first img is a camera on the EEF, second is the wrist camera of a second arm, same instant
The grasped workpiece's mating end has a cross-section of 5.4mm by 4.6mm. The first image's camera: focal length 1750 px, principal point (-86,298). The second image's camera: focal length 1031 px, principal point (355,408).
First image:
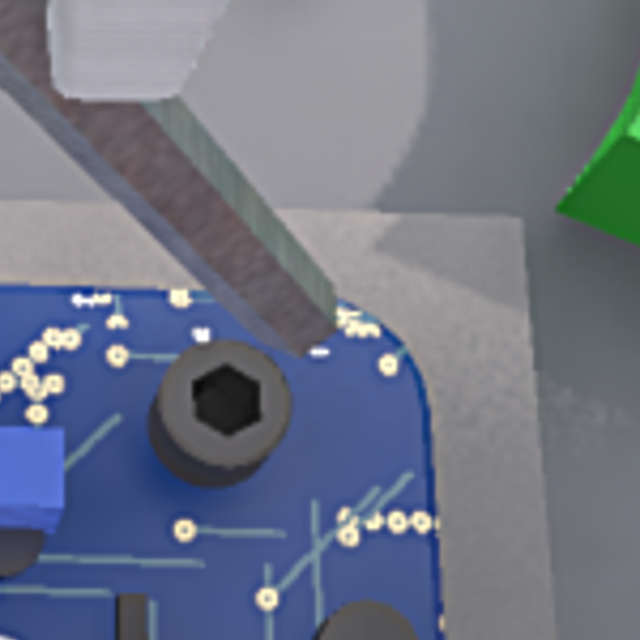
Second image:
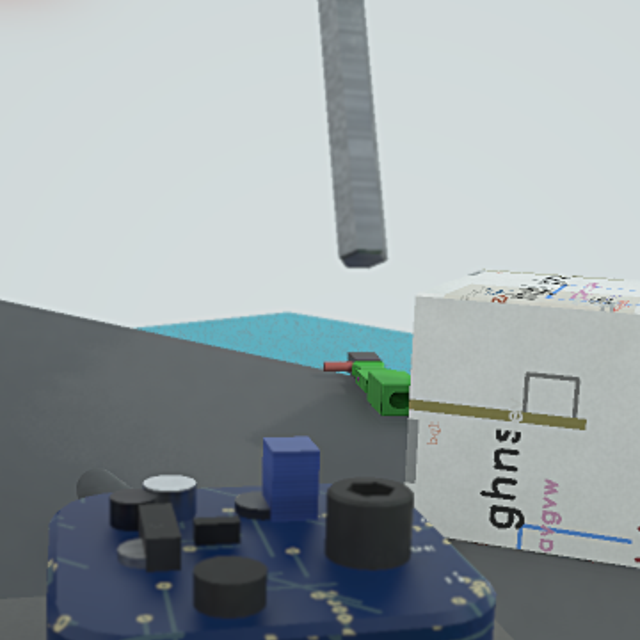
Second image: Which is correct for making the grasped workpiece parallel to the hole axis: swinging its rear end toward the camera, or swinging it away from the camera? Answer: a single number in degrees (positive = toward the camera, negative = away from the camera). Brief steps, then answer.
If it were straight, the grasped workpiece would be seen about 85° from end-on
It's seen about 112° from end-on
Its rear end leans 112 - 85 = 27° away from the camera, so its tip points toward the camera
Answer: 27

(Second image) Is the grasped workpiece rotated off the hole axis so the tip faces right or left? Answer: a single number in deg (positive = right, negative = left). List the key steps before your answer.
Tip at (363,261)
20 mm back along its center line: (348,86)
If it were straight, that would be at (372,56)
The difference has a component of 24.6 px left
At about 9.76 px/mm, that's 24.6 / 9.76 = 2.5 mm
Its rear end leans asin(2.5 / 20) = 7° that way, so its tip points right
Answer: 7

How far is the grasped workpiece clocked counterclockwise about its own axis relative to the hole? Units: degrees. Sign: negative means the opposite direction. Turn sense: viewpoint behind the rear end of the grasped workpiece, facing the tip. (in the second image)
2

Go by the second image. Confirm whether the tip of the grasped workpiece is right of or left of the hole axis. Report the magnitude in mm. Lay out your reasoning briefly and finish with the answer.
Tip at (363,261), hole at (370,489)
Gap along the axis ≈ 24.5 mm
Pushed straight in, it lands at (353,489)
Its miss has a component of 17.0 px left
Scale that way ≈ 9.26 px/mm
Offset = 17.0 / 9.26 = 1.8 mm
Answer: left, 1.8 mm
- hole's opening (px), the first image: (227,400)
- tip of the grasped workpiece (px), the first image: (298,316)
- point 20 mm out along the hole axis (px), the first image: (282,310)
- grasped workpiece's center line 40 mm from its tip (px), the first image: (12,4)
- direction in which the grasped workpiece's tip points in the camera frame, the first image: [0.46, 0.31, 0.83]
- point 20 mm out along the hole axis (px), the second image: (379,305)
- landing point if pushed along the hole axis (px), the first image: (227,426)

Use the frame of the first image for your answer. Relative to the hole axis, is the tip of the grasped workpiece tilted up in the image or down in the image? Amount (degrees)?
down, 1°

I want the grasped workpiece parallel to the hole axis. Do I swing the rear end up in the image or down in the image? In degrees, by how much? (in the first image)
down, 1°
